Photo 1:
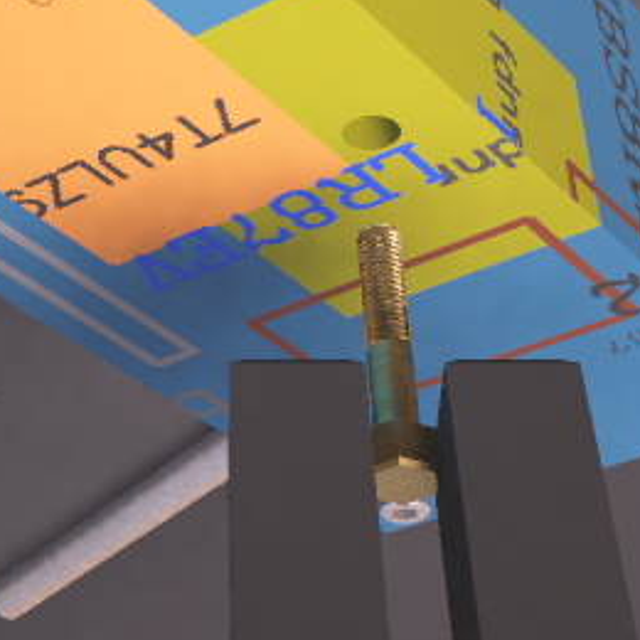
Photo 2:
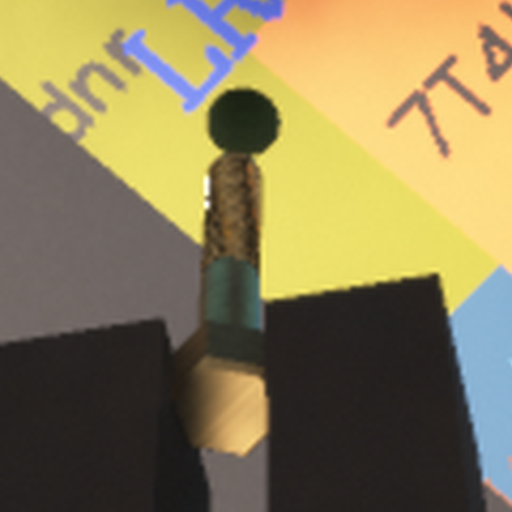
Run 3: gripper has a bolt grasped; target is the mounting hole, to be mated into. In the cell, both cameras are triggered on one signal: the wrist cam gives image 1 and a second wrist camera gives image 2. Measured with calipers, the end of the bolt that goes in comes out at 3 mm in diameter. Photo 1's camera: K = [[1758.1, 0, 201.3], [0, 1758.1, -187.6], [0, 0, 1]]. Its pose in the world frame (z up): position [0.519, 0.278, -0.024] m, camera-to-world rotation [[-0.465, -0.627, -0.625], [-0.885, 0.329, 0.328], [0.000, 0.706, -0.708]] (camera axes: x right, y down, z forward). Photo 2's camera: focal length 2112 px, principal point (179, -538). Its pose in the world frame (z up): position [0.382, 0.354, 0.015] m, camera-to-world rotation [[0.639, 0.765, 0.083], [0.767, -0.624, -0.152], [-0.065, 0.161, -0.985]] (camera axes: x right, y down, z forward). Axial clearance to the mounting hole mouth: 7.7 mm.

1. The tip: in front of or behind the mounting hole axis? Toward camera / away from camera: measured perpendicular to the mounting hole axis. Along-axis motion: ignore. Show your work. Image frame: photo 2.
Photo 2: tip at (234, 175), mounting hole at (243, 122)
Photo 1: tip at (378, 236), mounting hole at (371, 133)
Let g be the gap along the axis, d the offset away from photo 2's camera, and s the offset to the right in photo 2
s ≈ -0.3 mm
In photo 2 it looks 2.7 mm out along the axis: 0.45 g + 0.89 d = 2.7
In photo 1 it looks 6.8 mm out along the axis: 0.82 g - 0.52 d - 0.22 s = 6.8
Solving: g = 7.7 mm, d = -0.8 mm
Final answer: In front
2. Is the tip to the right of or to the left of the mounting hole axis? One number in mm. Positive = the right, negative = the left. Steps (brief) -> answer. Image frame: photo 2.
Tip at (234, 175), mounting hole at (243, 122)
Gap along the axis ≈ 7.7 mm
Pushed straight in, it lands at (239, 107)
Its miss has a component of 4.8 px to the left
Scale that way ≈ 17.92 px/mm
Offset = 4.8 / 17.92 = 0.3 mm
Final answer: -0.3
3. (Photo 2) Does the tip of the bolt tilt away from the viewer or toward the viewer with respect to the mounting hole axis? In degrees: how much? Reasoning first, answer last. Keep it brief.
Tip at (234, 175)
10 mm back along its center line: (229, 296)
If it were straight, that would be at (226, 279)
The difference has a component of 17.1 px away from the viewer
At about 19.35 px/mm, that's 17.1 / 19.35 = 0.9 mm
Its rear end leans asin(0.9 / 10) = 5° that way, so its tip points toward the viewer
Final answer: Toward, 5°
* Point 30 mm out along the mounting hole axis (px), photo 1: (406, 564)
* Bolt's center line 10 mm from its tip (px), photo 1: (390, 366)
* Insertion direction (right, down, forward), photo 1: [0.00, -0.71, 0.71]
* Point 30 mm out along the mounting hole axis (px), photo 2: (218, 458)
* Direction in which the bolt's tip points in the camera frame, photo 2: [0.05, -0.25, 0.97]
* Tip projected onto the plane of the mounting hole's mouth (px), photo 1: (370, 140)
